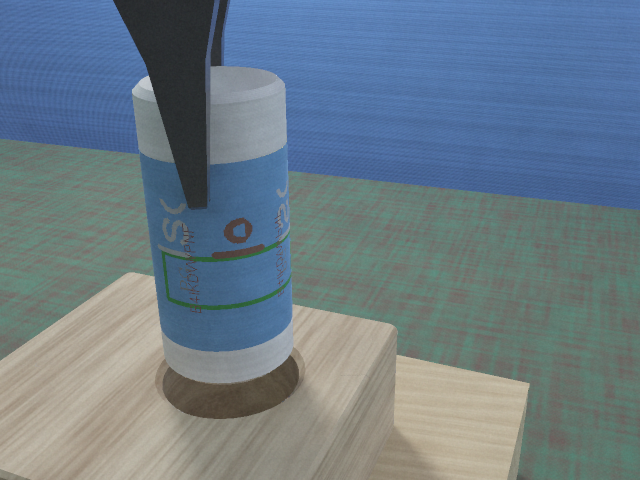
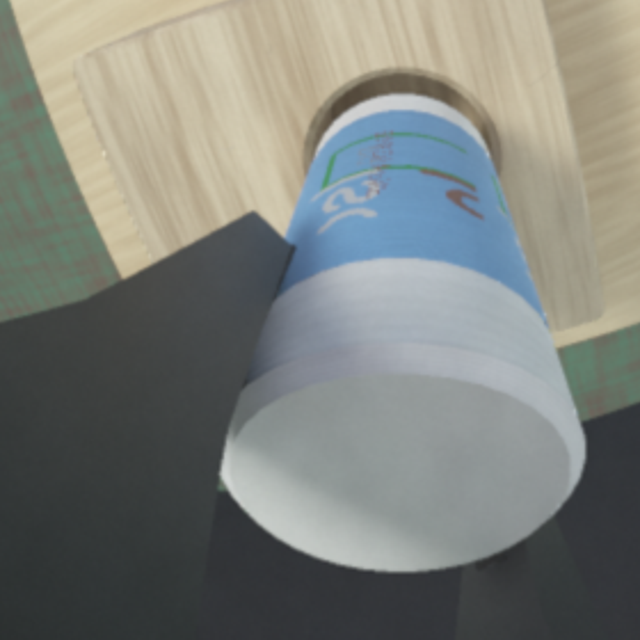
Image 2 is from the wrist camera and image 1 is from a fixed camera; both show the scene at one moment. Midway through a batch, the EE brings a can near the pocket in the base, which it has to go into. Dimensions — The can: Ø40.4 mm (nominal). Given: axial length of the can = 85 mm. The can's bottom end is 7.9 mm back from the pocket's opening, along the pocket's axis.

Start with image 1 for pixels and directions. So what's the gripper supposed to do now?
It's lined up and straight, so guide it straight in.
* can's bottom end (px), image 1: (229,349)
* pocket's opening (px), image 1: (231,370)
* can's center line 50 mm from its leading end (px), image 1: (218,202)
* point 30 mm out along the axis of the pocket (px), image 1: (224,288)
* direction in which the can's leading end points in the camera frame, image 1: [0.01, 0.91, 0.41]
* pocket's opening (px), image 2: (402,164)
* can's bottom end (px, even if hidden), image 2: (402,177)
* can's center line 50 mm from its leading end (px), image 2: (401,308)
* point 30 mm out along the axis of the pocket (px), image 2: (401,223)
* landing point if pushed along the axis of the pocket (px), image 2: (402,164)
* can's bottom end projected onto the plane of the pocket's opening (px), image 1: (231,370)
